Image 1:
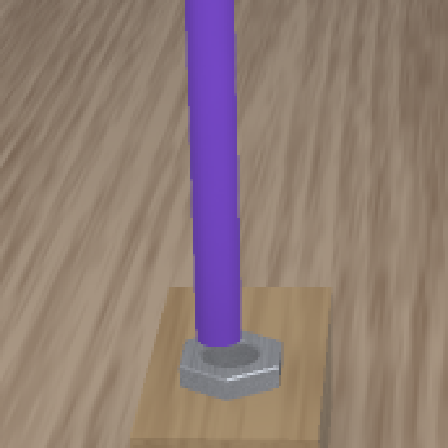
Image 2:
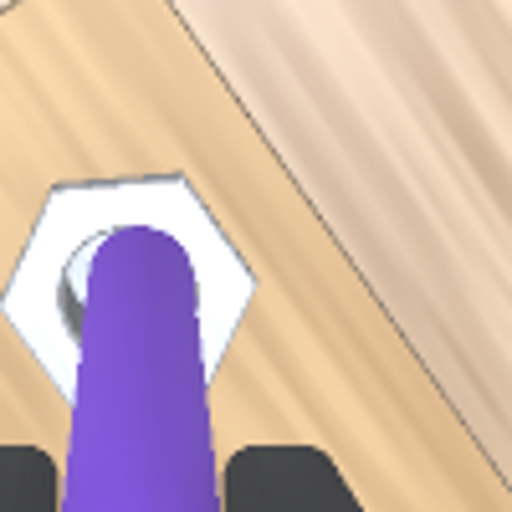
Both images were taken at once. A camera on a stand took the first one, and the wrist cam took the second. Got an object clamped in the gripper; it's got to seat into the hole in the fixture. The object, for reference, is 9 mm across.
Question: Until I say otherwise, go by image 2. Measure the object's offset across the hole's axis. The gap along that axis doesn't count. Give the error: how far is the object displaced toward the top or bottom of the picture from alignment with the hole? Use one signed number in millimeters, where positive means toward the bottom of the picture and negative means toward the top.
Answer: -2.2 mm

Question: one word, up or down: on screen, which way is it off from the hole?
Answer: up

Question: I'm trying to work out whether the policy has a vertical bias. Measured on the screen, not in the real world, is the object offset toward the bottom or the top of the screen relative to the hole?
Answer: Top

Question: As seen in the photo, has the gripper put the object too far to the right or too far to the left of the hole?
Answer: It has put it too far to the right.

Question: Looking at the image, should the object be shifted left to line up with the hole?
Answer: Yes
